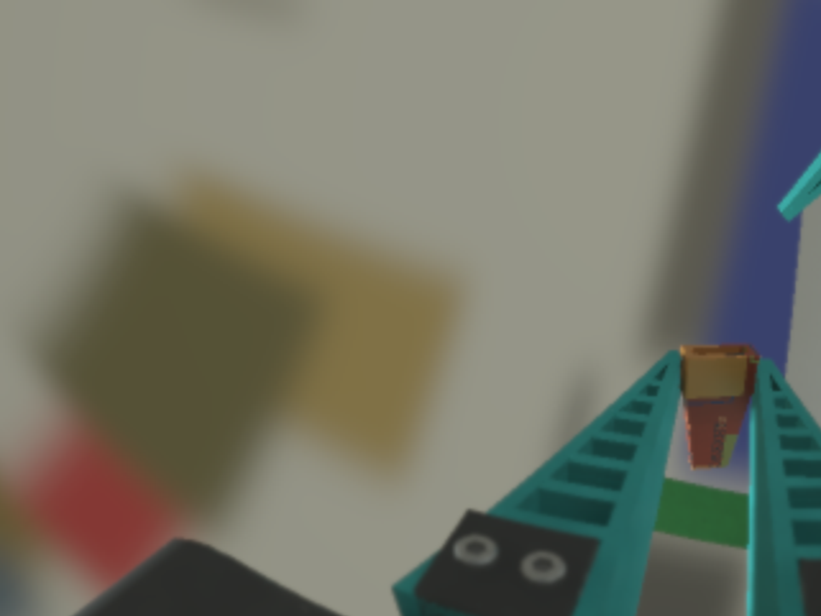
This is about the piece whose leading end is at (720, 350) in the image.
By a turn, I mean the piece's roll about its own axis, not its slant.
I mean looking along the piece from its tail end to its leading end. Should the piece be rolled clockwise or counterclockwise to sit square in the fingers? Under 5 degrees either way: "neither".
counterclockwise
